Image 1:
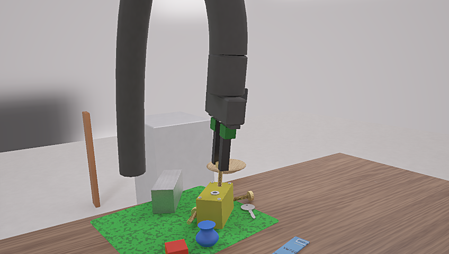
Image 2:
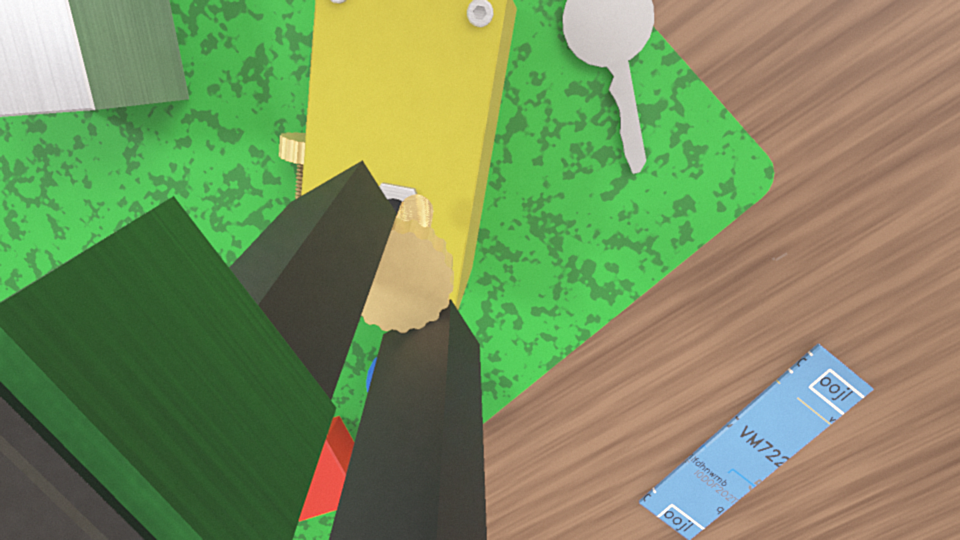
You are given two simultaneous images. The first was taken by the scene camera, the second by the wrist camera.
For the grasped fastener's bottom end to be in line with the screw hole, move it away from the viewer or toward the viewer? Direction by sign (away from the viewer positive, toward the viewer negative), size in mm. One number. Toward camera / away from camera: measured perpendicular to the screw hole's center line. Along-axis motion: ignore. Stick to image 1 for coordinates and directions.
-3

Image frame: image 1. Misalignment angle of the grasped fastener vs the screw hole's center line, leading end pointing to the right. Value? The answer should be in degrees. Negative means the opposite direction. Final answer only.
-6

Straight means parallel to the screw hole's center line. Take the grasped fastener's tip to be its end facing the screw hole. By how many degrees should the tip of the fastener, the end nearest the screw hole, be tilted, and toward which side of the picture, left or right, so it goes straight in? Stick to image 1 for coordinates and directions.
6° to the right

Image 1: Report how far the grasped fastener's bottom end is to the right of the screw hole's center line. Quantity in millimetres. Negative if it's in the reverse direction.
9

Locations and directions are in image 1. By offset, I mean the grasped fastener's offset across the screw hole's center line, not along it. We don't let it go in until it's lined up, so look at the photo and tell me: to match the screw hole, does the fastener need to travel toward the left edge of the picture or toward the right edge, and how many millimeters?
Toward the left edge, 9 mm

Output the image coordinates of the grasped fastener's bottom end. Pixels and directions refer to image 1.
[219, 185]

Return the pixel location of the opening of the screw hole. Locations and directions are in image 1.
[214, 192]

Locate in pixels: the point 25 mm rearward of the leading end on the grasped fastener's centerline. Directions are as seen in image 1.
[220, 172]

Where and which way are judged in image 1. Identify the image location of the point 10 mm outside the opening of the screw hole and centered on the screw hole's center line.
[214, 187]

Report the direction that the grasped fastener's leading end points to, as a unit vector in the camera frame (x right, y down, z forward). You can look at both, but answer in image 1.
[-0.07, 0.96, 0.27]

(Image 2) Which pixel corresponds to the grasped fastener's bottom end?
[416, 210]

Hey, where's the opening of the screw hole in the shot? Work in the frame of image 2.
[393, 214]

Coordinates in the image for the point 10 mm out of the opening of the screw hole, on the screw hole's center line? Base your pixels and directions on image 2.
[384, 224]

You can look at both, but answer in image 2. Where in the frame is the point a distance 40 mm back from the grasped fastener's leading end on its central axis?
[399, 276]

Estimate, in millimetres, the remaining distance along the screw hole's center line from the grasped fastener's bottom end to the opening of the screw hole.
11 mm

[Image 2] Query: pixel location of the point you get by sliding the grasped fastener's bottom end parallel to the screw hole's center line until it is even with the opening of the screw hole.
[424, 200]

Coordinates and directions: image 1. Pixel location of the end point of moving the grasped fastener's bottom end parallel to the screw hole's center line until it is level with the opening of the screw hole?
[219, 191]
